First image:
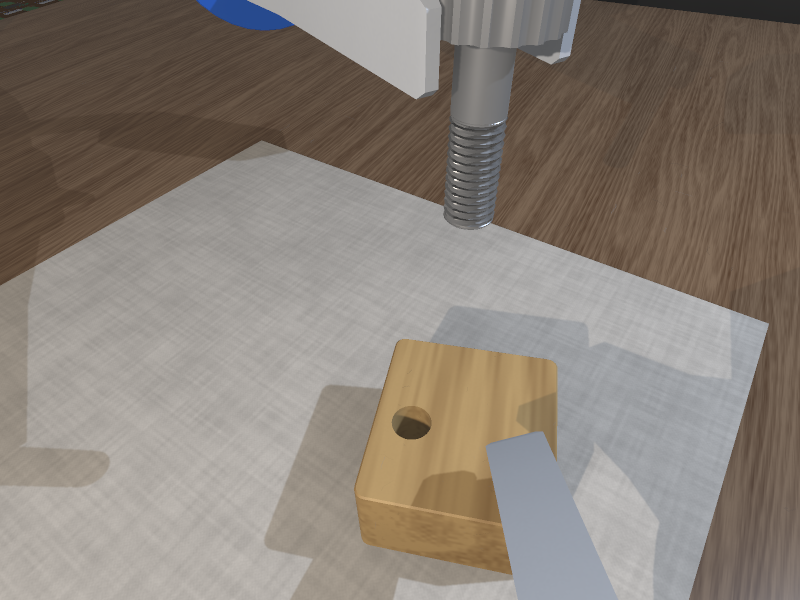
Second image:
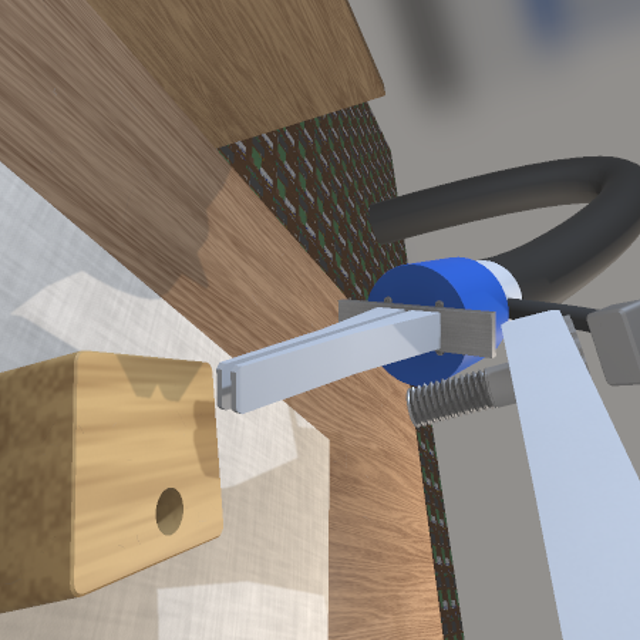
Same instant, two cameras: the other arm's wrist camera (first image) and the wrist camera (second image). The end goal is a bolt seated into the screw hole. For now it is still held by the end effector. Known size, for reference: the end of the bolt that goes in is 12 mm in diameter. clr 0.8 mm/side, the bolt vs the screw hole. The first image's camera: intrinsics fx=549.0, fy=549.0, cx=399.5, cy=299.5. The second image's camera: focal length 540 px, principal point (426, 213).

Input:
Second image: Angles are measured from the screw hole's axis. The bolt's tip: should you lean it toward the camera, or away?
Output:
toward

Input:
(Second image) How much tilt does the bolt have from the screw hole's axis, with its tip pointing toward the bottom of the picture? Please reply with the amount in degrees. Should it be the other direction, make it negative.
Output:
1

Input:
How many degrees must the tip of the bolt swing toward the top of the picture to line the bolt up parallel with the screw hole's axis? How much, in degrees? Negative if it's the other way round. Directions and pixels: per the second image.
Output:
1
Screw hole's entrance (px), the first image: (411, 422)
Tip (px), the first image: (468, 216)
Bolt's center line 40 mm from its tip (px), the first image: (486, 34)
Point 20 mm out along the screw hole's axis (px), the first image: (411, 385)
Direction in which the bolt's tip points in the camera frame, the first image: [0.00, 0.75, 0.66]
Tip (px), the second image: (412, 407)
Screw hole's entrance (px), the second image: (170, 511)
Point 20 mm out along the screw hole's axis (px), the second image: (227, 498)
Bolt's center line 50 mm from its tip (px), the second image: (575, 366)
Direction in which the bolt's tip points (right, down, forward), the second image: [-0.94, 0.29, 0.15]
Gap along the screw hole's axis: 84.0 mm
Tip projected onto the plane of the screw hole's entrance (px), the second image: (162, 467)
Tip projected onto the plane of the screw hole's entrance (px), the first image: (451, 422)

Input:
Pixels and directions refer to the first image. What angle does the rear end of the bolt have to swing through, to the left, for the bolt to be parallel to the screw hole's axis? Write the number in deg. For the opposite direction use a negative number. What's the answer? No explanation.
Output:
1
